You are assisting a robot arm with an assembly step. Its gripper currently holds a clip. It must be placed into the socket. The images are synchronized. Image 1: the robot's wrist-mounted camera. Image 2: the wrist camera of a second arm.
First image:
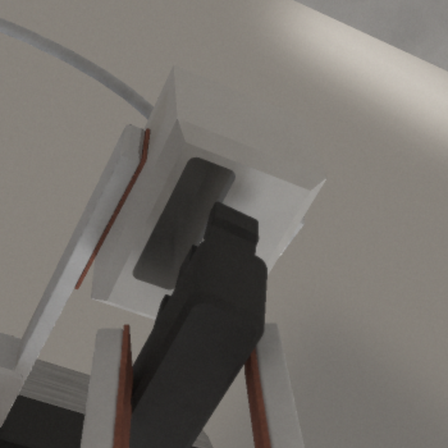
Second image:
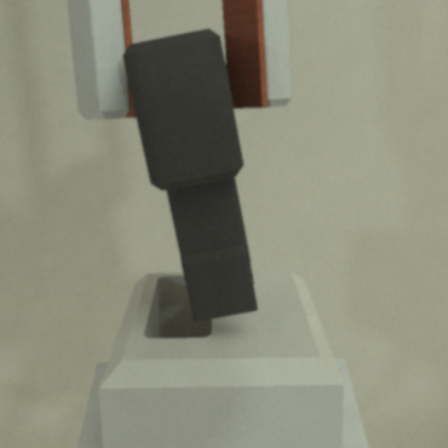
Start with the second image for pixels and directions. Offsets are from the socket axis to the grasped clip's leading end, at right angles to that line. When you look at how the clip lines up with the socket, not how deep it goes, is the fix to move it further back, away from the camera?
Yes

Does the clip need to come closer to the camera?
No.

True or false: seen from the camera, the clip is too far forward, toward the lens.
True

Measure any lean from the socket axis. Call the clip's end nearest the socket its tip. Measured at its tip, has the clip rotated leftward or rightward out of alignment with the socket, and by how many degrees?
Rightward, 10°

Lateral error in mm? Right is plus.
6 mm

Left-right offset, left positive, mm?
-6 mm

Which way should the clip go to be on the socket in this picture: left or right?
left
